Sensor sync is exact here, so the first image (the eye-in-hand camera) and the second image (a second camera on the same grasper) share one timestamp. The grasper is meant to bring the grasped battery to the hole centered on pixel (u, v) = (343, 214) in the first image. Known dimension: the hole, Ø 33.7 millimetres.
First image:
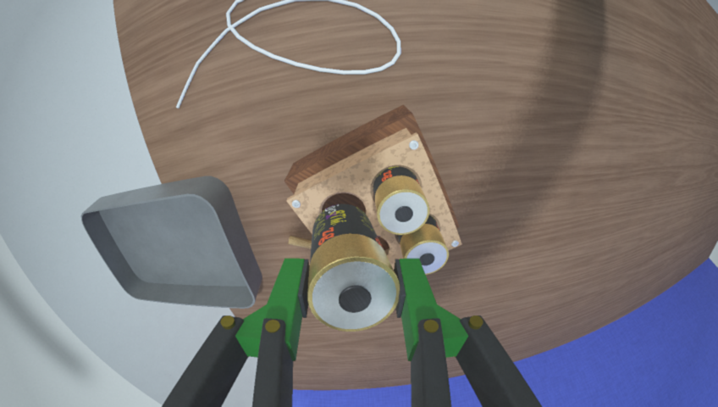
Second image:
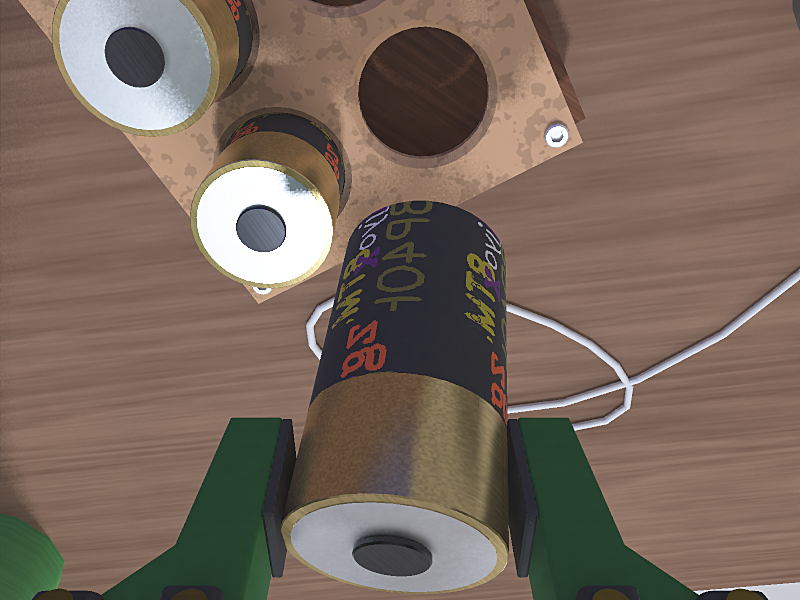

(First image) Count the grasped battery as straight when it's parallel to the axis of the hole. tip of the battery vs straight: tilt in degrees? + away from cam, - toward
+14.4°

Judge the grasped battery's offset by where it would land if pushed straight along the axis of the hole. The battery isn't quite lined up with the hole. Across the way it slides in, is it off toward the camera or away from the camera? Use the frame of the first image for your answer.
toward

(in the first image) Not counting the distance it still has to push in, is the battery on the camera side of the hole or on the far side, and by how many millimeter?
On the camera side, 20.2 mm.

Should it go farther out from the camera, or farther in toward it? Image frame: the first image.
Farther out from the camera, 20.2 mm.

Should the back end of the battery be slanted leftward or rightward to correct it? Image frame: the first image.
It should be slanted leftward.
